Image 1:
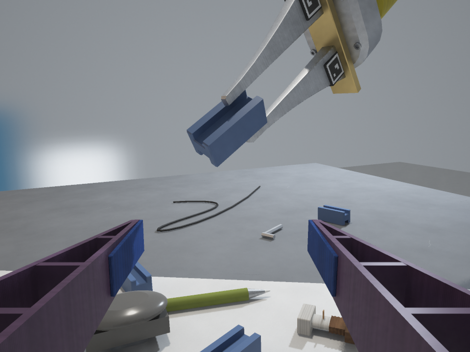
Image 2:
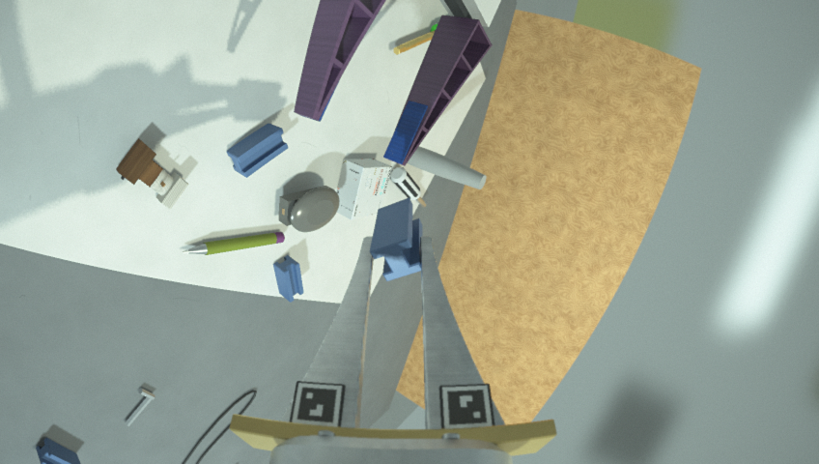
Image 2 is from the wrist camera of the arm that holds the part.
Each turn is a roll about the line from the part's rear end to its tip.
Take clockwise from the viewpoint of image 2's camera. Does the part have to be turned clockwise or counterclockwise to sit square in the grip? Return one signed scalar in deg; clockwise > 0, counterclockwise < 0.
23
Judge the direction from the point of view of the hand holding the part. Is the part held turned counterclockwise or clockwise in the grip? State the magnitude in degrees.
counterclockwise, 23 degrees
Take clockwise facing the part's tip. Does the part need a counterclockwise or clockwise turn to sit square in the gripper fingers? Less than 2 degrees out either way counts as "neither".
counterclockwise
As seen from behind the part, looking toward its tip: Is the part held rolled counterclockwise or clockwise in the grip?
counterclockwise
